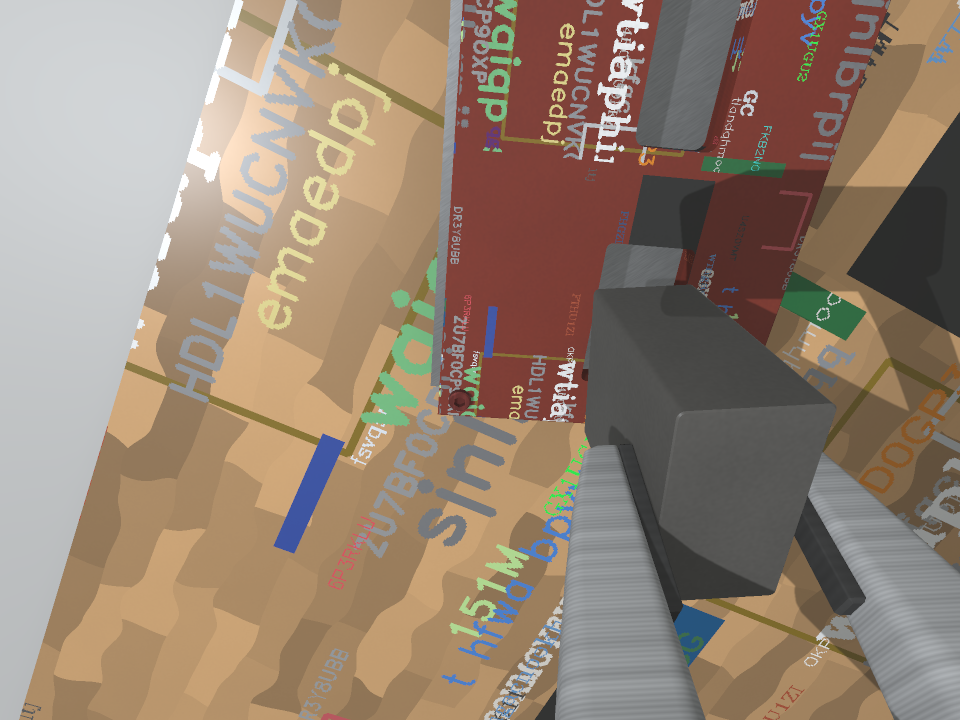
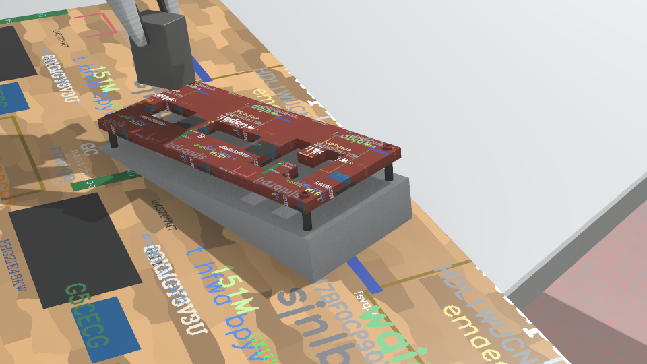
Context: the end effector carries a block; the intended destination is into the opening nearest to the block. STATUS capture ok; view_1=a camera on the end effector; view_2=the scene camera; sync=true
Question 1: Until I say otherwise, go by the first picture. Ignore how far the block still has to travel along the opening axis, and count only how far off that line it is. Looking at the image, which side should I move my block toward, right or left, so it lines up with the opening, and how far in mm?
Right, 5 mm

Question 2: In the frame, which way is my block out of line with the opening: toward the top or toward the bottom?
bottom

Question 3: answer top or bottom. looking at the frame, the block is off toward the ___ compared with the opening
bottom

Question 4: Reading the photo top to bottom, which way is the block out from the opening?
Toward the bottom

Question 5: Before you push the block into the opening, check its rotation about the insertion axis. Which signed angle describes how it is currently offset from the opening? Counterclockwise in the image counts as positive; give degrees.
+7°
